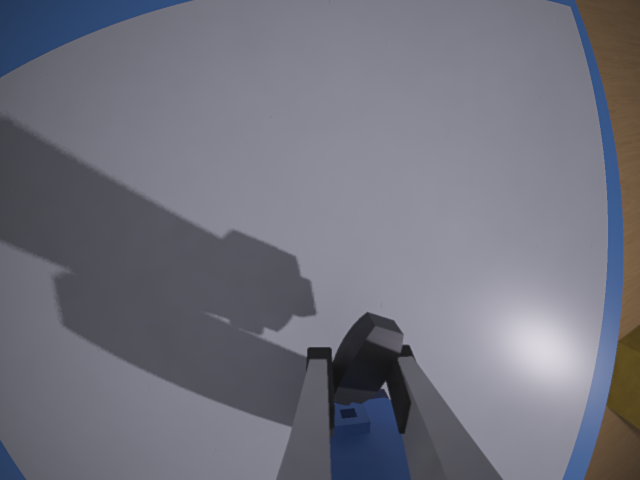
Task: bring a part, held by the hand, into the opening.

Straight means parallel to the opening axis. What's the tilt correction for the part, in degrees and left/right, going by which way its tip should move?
25° right
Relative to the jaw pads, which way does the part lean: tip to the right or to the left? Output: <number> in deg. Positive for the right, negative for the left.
-24
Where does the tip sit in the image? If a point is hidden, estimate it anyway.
[340, 400]
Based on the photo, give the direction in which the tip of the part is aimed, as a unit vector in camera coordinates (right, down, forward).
[-0.40, 0.89, 0.20]
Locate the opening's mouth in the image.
[348, 413]
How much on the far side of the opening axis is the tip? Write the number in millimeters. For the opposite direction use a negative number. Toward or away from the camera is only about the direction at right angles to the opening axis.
-3
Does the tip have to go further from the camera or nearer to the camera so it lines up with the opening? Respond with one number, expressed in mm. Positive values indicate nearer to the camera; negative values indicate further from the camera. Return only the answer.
-3
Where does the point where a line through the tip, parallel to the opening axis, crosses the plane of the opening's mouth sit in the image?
[340, 416]
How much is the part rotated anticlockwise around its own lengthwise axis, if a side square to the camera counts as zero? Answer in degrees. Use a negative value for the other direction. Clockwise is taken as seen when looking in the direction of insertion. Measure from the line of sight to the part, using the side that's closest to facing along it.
31
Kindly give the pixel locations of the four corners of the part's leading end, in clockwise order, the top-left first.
[333, 394], [344, 397], [347, 405], [335, 403]
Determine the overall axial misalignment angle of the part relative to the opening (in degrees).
25 degrees
